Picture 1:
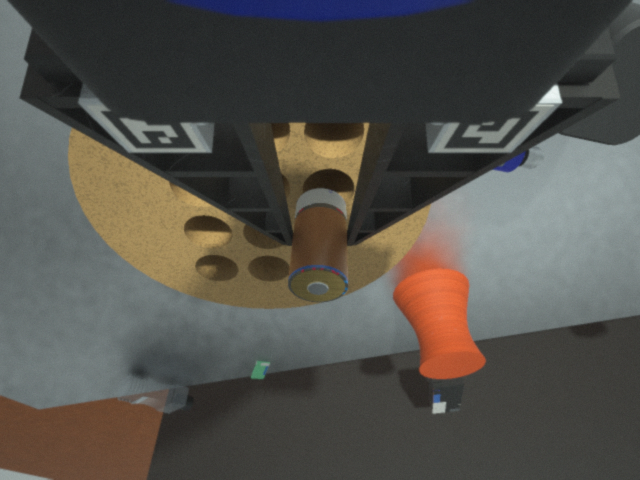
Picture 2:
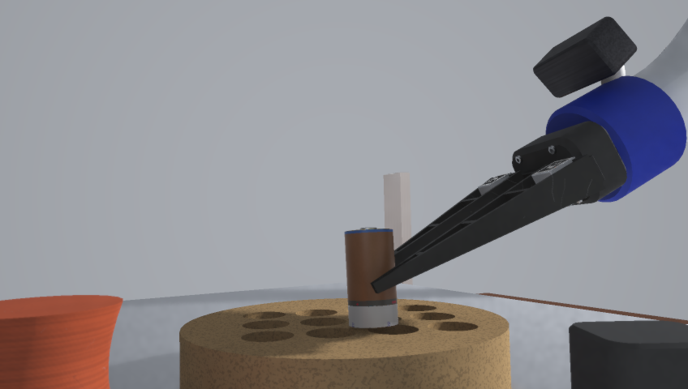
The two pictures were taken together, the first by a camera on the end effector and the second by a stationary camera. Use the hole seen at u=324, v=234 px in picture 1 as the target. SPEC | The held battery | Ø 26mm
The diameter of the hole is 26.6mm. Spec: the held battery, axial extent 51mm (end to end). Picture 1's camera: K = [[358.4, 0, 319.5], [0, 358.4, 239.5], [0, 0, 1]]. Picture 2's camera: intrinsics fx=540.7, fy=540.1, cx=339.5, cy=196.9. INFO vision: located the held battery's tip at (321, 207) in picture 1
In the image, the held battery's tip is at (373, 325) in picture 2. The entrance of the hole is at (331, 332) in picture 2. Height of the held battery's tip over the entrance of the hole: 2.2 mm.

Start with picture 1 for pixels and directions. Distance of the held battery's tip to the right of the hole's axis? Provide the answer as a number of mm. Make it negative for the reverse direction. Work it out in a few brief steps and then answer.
Tip at (321, 207), hole at (324, 234)
Gap along the axis ≈ 2.2 mm
Pushed straight in, it lands at (321, 204)
Its miss has a component of 1.3 px to the left
Scale that way ≈ 1.82 px/mm
Offset = 1.3 / 1.82 = 0.7 mm
So: -0.7
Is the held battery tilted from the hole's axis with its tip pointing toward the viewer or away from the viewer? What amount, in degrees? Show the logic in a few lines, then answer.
If it were straight, the held battery would be seen about 42° from end-on
It's seen about 43° from end-on
Its rear end leans 43 - 42 = 1° away from the viewer, so its tip points toward the viewer
So: 1 degree toward
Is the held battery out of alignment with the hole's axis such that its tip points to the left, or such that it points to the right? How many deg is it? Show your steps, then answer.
Tip at (321, 207)
50 mm back along its center line: (318, 286)
If it were straight, that would be at (325, 285)
The difference has a component of 7.3 px to the left
At about 2.34 px/mm, that's 7.3 / 2.34 = 3.1 mm
Its rear end leans asin(3.1 / 50) = 4° that way, so its tip points to the right
So: 4 degrees right
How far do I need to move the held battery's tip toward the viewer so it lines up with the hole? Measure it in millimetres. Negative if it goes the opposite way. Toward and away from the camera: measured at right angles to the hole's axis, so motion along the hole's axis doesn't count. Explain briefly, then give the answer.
Picture 1: tip at (321, 207), hole at (324, 234)
Picture 2: tip at (373, 325), hole at (331, 332)
Let g be the gap along the axis, d the offset away from picture 1's camera, and s the offset to the right in picture 1
s ≈ -0.7 mm
In picture 1 it looks -14.3 mm out along the axis: 0.72 g + 0.69 d = -14.3
In picture 2 it looks 3.4 mm out along the axis: 0.98 g - 0.05 d - 0.19 s = 3.4
Solving: g = 2.2 mm, d = -23.0 mm
So: -23.0
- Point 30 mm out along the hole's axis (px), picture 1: (326, 276)
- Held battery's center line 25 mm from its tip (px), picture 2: (371, 277)
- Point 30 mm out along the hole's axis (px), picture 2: (330, 273)
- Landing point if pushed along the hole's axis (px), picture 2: (373, 329)
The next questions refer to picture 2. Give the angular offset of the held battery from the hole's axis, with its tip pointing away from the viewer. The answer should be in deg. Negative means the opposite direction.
-3
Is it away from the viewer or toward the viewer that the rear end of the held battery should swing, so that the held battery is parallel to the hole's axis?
Toward
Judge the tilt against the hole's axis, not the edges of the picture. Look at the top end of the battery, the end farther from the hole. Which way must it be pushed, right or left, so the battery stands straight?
Right
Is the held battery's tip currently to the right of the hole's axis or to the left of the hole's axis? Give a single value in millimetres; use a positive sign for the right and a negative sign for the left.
21.9
